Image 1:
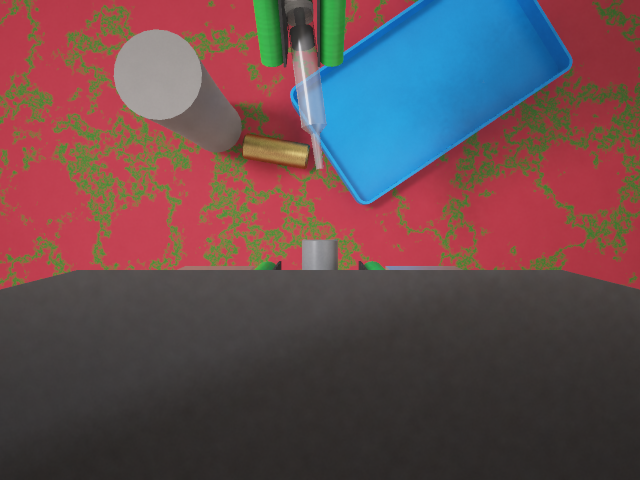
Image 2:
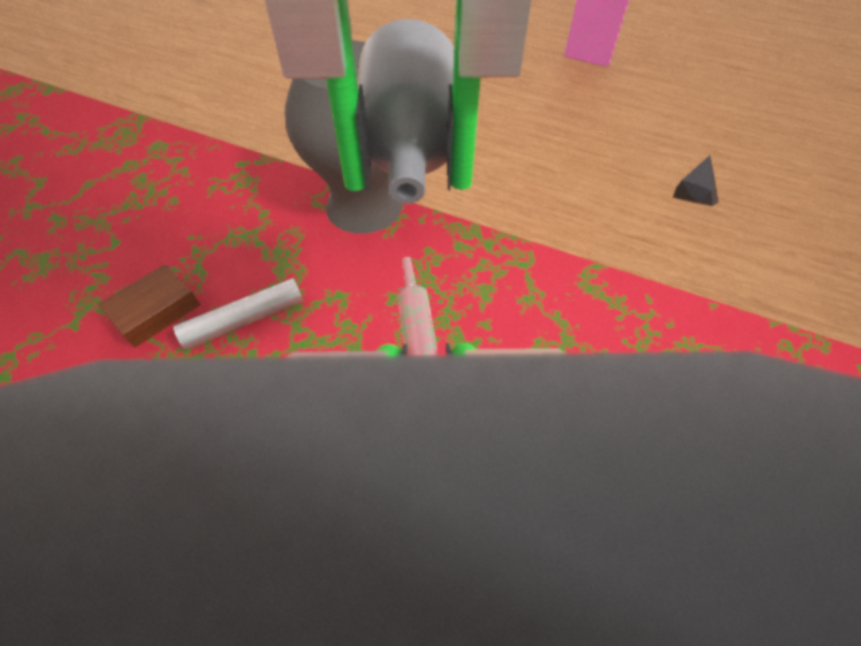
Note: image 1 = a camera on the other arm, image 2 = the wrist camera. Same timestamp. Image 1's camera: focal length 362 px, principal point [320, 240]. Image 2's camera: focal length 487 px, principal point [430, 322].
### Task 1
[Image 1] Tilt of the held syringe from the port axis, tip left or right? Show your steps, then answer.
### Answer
Tip at [319, 168]
50 mm back along its center line: [302, 38]
If it were straight, that would be at [319, 43]
The difference has a component of 17.1 px left
At about 2.55 px/mm, that's 17.1 / 2.55 = 6.7 mm
Its tail end leans asin(6.7 / 50) = 8° that way, so its tip points right
=> right

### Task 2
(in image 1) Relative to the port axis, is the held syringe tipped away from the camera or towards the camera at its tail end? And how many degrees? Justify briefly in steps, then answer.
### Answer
If it were straight, the held syringe would be seen about 100° from end-on
It's seen about 94° from end-on
Its tail end leans 100 - 94 = 6° towards the camera, so its tip points away from the camera
=> towards, 6°

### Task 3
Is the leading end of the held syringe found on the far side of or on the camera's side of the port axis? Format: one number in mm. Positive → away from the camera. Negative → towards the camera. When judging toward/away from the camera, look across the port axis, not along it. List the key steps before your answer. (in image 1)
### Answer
Image 1: tip at [319, 168], port at [319, 239]
Image 2: tip at [406, 259], port at [406, 191]
Let g be the gap along the axis, d the offset away from image 1's camera, and s the offset to the right in image 1
s ≈ -0.1 mm
In image 1 it looks 28.4 mm out along the axis: 1.0 g + 0.02 d = 28.4
In image 2 it looks 23.7 mm out along the axis: 0.69 g + 0.73 d + 0.04 s = 23.7
Solving: g = 28.3 mm, d = 5.7 mm
=> 5.7
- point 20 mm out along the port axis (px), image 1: [319, 187]
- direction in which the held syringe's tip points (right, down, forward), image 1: [0.13, 0.98, 0.12]
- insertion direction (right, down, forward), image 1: [0.00, 1.00, 0.02]
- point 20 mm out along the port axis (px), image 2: [406, 230]
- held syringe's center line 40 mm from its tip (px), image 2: [421, 351]
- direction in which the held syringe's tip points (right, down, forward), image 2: [-0.14, -0.78, 0.60]
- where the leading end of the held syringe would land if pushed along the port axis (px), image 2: [407, 202]
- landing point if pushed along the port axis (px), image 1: [319, 239]
